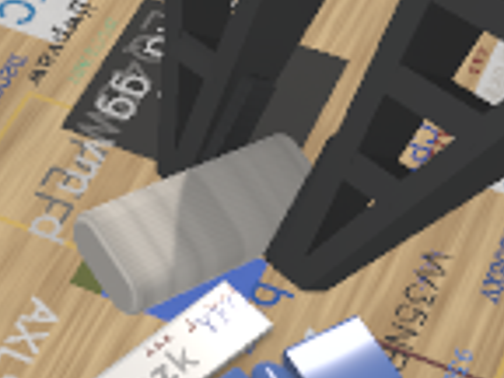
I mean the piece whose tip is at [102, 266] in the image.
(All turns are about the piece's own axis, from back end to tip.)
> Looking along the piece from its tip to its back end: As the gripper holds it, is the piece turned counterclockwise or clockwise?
clockwise
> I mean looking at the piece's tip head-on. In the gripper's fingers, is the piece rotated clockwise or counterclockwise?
clockwise
